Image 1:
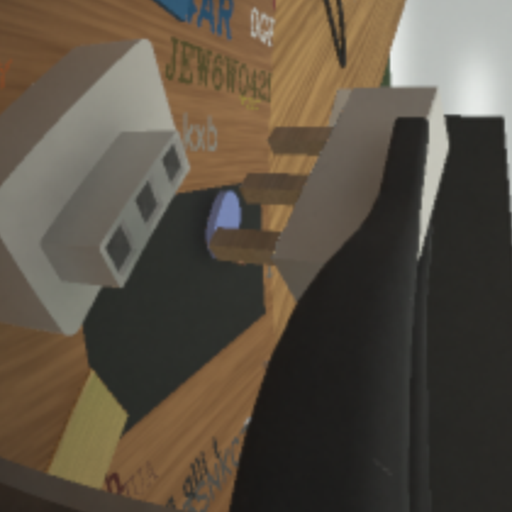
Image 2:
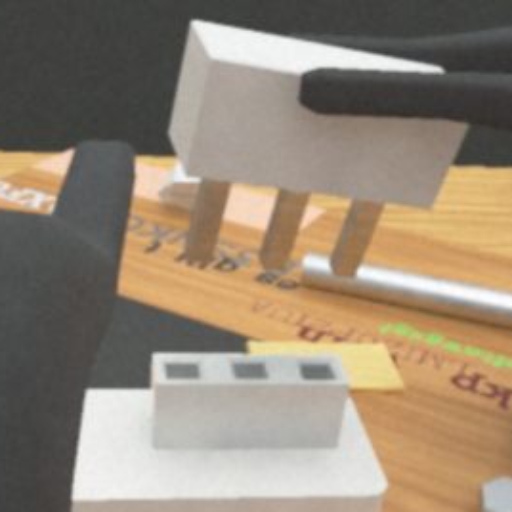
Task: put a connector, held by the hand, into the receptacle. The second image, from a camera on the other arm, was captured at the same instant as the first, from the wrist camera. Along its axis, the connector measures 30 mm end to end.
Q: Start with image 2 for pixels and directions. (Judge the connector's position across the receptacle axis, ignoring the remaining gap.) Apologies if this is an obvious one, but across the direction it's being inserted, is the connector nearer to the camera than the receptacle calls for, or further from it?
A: nearer
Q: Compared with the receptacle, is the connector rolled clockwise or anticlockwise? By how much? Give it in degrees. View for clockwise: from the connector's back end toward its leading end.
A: anticlockwise, 6°
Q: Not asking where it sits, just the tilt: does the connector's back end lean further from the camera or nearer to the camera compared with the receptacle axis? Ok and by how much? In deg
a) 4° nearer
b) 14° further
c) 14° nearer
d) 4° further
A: a
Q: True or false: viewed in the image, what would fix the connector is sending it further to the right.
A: False
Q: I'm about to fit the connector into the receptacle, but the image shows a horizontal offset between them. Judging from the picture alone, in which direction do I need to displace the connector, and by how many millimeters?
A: Left, 1.3 mm.
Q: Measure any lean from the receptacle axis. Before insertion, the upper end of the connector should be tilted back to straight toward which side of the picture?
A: Left
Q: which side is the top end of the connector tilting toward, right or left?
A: right
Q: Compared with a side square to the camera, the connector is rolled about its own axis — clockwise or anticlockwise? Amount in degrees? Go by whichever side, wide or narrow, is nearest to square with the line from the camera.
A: anticlockwise, 24°
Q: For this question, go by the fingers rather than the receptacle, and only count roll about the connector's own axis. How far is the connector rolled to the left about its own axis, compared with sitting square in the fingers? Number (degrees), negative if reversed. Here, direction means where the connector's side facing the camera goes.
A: -7
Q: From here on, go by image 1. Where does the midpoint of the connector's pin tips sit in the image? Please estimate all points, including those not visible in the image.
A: (247, 188)
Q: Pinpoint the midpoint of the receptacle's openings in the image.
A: (149, 202)
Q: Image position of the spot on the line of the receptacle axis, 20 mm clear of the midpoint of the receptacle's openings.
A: (246, 205)
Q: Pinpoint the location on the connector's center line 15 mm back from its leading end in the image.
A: (327, 191)
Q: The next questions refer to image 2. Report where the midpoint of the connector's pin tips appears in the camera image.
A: (271, 264)
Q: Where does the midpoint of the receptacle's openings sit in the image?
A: (250, 368)
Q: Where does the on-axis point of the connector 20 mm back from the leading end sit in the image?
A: (311, 138)
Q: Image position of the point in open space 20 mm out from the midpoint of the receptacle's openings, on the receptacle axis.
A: (263, 261)
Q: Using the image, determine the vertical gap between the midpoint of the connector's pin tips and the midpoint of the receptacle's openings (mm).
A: 21.4 mm
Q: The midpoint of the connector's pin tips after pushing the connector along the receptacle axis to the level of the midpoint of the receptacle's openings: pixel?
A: (256, 381)
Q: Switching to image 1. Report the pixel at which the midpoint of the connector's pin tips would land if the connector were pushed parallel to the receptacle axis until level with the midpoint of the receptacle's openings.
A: (141, 186)
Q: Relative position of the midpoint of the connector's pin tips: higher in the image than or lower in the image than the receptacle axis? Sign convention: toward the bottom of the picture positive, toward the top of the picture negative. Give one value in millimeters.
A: -2.9
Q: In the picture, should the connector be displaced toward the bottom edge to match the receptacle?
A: Yes
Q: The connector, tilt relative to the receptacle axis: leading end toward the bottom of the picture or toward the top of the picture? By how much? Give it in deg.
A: up, 1°
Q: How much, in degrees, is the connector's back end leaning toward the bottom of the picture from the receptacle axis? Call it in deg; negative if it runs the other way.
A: +1
